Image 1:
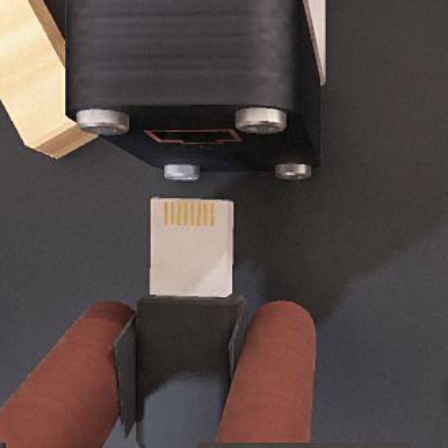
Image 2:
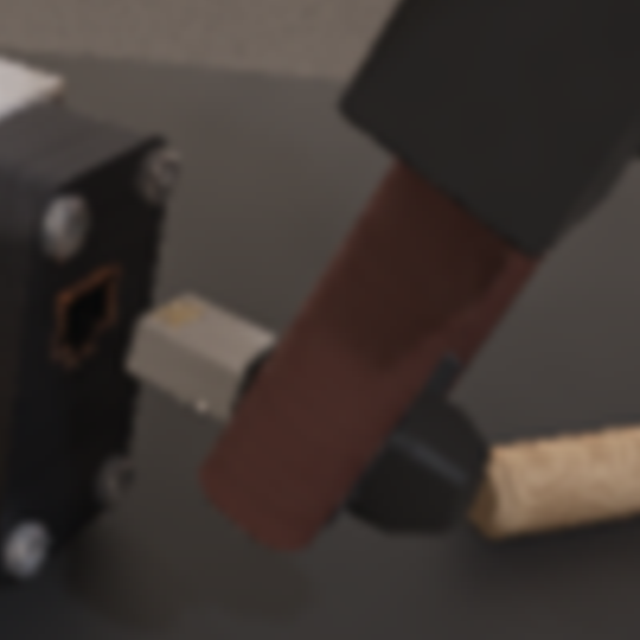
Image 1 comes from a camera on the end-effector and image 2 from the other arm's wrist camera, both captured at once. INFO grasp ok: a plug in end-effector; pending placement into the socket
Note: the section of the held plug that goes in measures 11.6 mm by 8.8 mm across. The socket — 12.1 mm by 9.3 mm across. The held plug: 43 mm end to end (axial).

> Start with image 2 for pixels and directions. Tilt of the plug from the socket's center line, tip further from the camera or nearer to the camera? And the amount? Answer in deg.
Nearer, 1°
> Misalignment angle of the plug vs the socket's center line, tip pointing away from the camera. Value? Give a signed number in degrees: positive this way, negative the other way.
-1
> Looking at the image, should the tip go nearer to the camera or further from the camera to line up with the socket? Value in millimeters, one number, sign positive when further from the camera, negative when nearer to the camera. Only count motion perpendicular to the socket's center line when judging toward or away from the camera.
0.5
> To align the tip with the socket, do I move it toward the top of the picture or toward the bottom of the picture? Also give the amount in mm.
Down, 0.9 mm
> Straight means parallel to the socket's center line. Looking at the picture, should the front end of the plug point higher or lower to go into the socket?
lower
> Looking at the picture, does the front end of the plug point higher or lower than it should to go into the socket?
higher
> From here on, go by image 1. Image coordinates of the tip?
(193, 199)
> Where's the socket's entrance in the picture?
(194, 135)
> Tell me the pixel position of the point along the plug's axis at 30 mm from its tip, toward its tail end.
(190, 389)
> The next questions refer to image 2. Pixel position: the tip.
(157, 330)
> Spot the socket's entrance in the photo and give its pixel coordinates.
(86, 310)
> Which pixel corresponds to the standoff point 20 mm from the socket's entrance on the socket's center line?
(227, 365)
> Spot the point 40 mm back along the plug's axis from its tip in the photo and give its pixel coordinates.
(445, 480)
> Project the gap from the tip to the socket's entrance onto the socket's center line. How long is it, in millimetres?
10.0 mm
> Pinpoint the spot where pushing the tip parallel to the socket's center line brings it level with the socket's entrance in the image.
(87, 303)
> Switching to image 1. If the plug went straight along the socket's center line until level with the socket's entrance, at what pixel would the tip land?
(193, 134)
